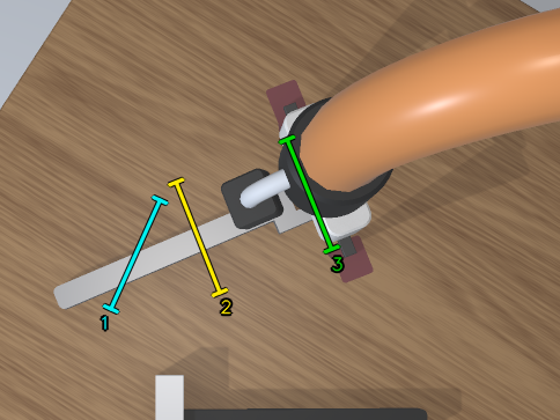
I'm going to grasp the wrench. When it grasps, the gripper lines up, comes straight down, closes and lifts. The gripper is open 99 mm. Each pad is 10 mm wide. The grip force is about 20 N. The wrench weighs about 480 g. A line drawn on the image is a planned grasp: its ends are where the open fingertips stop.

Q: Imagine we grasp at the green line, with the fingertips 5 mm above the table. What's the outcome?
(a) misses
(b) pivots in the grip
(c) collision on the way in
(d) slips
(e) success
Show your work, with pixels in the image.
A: Open fingertips: (287, 139) and (331, 249)
Way in: clear.
The fingers overlap it by 7 mm from their tips.
Width at the pads: 42 mm
Once gripped, the pads press on it head-on.
Weight: about 480 g
Center of mass: (200, 239), 98 mm horizontally from the middle of where it's gripped
That's more twist than the pads can resist.
Answer: b
